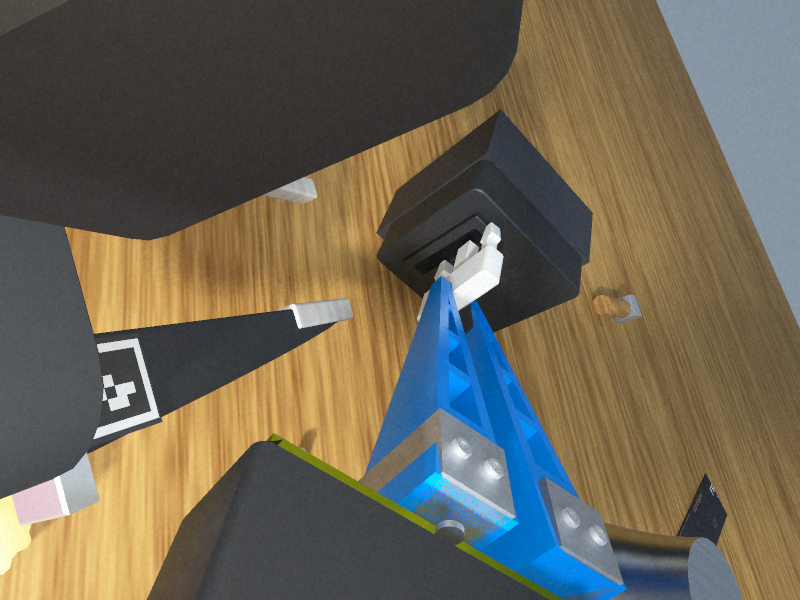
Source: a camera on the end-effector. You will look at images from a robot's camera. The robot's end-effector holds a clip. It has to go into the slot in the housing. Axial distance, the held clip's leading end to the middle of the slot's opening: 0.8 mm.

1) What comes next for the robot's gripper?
Turn the clip 6 degrees clockwise, as seen from its tail end. Move the clip 0.007 m to the left and 0.007 m further from the camera. Then guide it straight in.

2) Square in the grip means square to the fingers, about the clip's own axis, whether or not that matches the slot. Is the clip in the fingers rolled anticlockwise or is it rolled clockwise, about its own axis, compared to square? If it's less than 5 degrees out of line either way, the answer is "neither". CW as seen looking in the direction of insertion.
neither
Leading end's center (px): x=468, y=247
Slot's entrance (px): x=447, y=252
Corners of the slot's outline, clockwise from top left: x=413, y=266, x=475, y=227, x=486, y=238, x=423, y=275
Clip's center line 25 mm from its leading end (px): x=458, y=291
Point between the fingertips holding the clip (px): x=454, y=294
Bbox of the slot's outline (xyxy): [413, 227, 486, 275]
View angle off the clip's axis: 40 degrees
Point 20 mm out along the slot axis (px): x=436, y=287
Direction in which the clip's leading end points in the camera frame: [0.24, -0.70, 0.68]
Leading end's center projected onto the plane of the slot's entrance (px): x=469, y=246
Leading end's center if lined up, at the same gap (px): x=447, y=254
